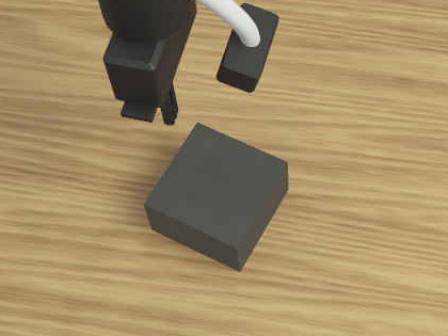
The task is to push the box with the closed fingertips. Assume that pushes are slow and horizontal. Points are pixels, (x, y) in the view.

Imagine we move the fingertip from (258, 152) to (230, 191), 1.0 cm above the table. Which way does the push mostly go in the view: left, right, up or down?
down

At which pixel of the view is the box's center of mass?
(218, 196)

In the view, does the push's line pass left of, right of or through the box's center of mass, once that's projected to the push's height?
Through it

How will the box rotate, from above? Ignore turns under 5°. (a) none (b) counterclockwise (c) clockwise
a
